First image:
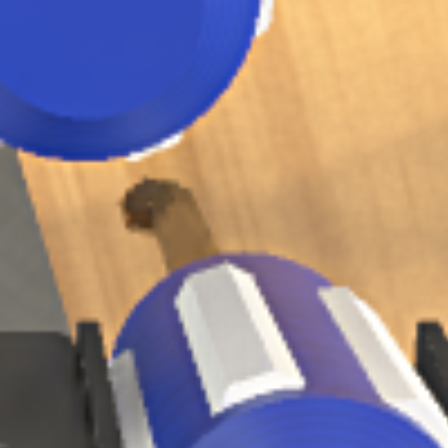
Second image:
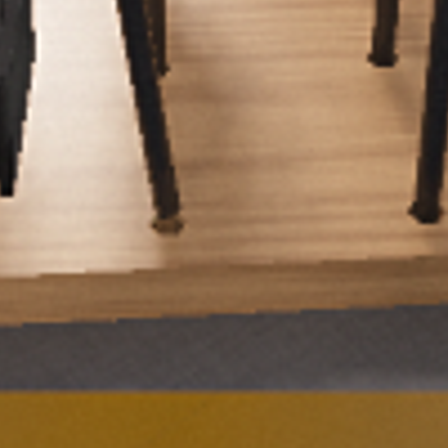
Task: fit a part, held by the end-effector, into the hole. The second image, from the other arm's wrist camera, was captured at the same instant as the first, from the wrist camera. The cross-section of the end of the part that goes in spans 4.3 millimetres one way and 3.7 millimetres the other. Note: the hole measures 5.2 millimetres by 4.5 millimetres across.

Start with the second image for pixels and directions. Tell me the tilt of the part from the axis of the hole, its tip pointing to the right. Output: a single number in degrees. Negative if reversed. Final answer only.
+7
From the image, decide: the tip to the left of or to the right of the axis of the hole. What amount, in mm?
0.0 mm
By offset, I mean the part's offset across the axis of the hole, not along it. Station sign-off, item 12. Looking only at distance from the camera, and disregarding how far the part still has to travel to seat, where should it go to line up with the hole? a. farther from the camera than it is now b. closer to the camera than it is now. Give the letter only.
b
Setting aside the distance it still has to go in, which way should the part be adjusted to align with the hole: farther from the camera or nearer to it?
Nearer
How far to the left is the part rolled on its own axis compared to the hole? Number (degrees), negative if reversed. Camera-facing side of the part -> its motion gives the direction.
+5
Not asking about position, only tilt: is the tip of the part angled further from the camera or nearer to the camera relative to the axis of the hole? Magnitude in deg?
nearer, 1°
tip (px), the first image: [171, 206]
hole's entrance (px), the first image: [152, 206]
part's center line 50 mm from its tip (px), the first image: [226, 343]
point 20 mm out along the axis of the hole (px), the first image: [173, 282]
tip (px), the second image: [167, 211]
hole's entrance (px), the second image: [167, 223]
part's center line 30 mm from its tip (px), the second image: [140, 58]
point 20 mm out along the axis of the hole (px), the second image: [166, 124]
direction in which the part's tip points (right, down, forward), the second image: [0.14, 0.84, 0.53]
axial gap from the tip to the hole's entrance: 1.1 mm
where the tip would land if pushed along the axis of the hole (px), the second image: [167, 216]
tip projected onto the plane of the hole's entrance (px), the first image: [170, 202]
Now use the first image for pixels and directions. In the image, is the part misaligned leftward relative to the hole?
No
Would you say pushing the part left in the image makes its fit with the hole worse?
No
